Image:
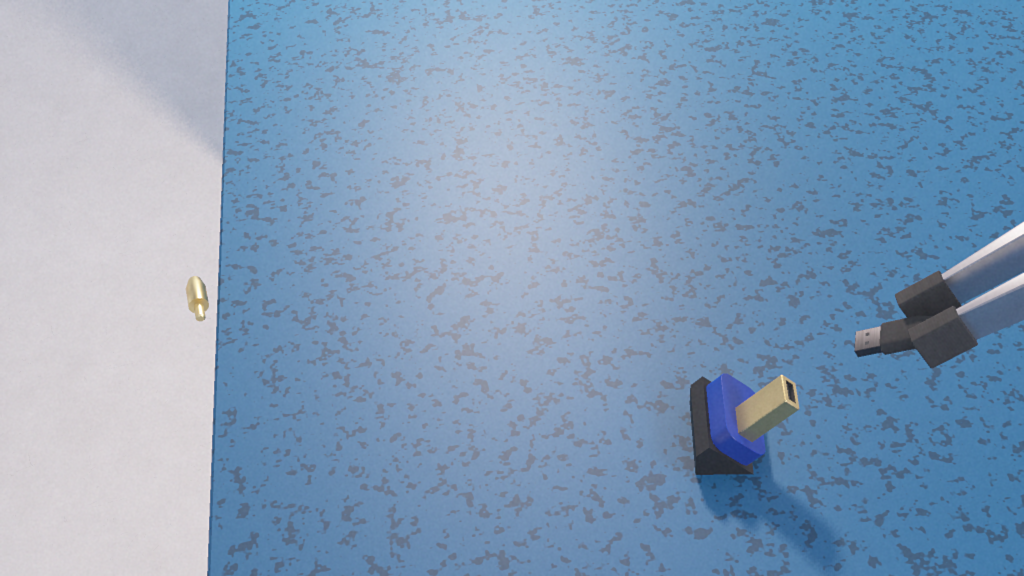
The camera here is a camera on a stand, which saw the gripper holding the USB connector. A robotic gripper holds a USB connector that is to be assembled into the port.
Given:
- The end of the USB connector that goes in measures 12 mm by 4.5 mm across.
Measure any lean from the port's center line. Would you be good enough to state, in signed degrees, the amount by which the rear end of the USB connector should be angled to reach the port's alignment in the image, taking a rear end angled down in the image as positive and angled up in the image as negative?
-23°

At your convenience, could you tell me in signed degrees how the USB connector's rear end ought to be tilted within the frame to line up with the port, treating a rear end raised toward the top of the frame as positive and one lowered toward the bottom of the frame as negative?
+23°

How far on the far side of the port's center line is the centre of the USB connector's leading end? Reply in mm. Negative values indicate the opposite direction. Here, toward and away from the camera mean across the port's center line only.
-0.1

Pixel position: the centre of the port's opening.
(790, 391)

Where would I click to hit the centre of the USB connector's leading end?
(856, 344)

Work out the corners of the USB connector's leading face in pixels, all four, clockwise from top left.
(855, 331), (859, 337), (857, 357), (853, 351)

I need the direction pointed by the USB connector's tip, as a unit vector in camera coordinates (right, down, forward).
[-0.82, 0.22, 0.52]

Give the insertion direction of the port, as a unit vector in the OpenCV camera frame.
[-0.62, 0.56, 0.55]

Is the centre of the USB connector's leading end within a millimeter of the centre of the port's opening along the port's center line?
No

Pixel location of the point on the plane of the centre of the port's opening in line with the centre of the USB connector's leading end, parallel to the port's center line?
(790, 391)

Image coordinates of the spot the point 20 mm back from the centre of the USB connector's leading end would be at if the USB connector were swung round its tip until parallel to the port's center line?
(891, 319)
